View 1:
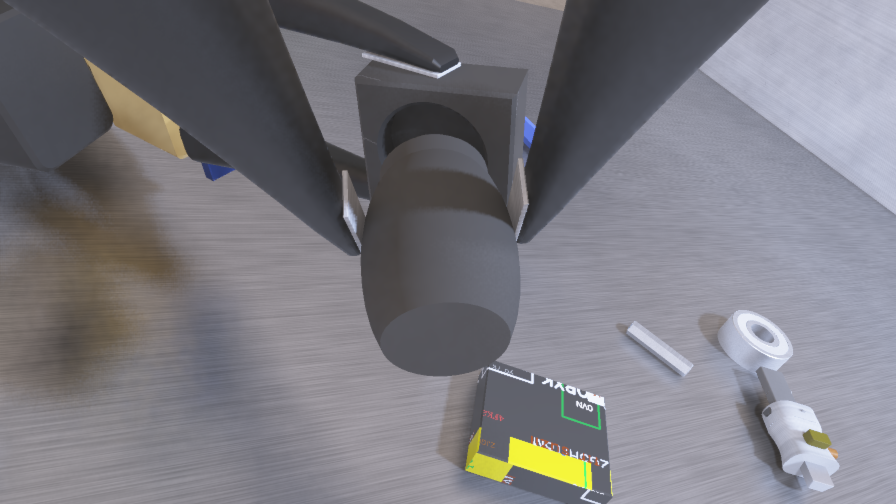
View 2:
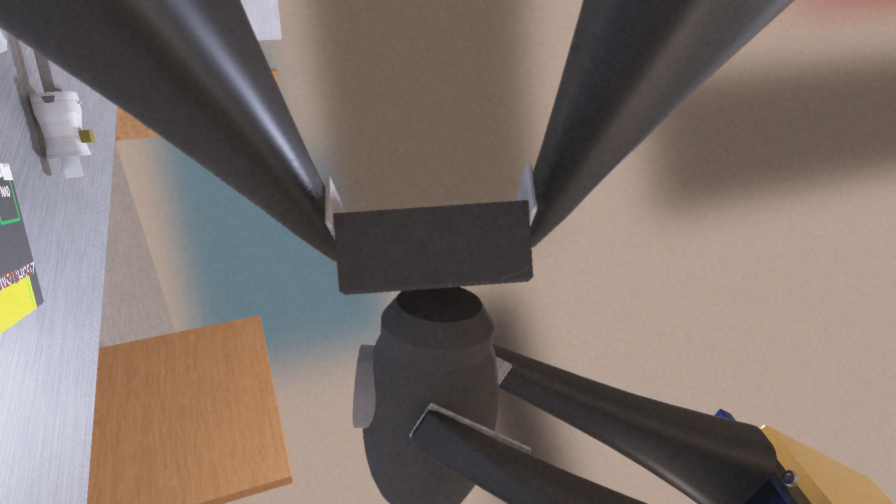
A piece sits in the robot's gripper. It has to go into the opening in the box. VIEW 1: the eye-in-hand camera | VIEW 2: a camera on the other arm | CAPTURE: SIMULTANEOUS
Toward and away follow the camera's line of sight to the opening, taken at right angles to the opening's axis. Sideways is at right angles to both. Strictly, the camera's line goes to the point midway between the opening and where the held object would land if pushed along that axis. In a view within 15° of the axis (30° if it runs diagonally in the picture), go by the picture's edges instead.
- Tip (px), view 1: (433,166)
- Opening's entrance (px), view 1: (431,156)
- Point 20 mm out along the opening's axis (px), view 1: (406,198)
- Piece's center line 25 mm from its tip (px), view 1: (438,238)
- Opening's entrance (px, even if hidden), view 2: (436,279)
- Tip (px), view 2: (439,301)
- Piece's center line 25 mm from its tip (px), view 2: (431,391)
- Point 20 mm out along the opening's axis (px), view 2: (442,366)
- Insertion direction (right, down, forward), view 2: [-0.07, -1.00, -0.05]
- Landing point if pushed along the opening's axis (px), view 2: (437,278)
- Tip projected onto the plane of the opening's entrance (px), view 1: (439,156)
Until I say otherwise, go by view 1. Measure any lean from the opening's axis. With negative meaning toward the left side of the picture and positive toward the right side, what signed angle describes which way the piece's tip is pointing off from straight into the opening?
-21°
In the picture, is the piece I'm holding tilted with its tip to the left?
Yes
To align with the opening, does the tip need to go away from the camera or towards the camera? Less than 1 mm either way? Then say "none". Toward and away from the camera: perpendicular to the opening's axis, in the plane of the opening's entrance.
Away
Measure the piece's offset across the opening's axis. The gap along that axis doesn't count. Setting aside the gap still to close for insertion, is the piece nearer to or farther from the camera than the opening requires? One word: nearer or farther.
nearer
